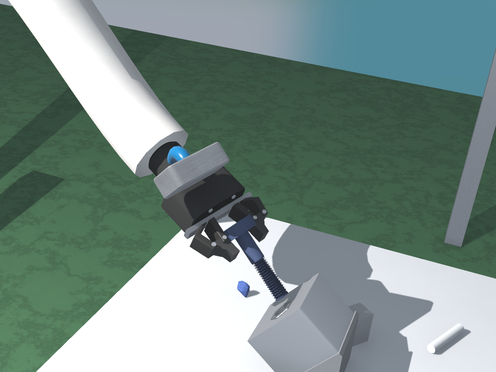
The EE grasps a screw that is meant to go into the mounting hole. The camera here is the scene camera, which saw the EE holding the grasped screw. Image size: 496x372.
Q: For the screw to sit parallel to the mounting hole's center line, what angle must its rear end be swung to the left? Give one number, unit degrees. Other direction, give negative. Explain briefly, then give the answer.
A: Tip at (282, 296)
50 mm back along its center line: (255, 255)
If it were straight, that would be at (250, 260)
The difference has a component of 7.0 px to the right
At about 0.98 px/mm, that's 7.0 / 0.98 = 7.1 mm
Its rear end leans asin(7.1 / 50) = 8° that way, so its tip points to the left
Answer: 8
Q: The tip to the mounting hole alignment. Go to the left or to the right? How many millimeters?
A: Left, 9.6 mm
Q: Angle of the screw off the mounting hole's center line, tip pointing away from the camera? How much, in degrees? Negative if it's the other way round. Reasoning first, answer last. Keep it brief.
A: If it were straight, the screw would be seen about 78° from end-on
It's seen about 83° from end-on
Its rear end leans 83 - 78 = 5° further from the camera, so its tip points nearer to the camera
Answer: -5
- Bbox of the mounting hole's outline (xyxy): [274, 304, 287, 315]
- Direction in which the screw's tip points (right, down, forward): [0.55, 0.83, -0.05]
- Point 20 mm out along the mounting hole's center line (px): (268, 295)
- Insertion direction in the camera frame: [0.66, 0.75, 0.06]
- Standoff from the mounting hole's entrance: 9.2 mm
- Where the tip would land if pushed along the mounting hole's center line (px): (288, 303)
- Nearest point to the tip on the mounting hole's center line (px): (275, 303)
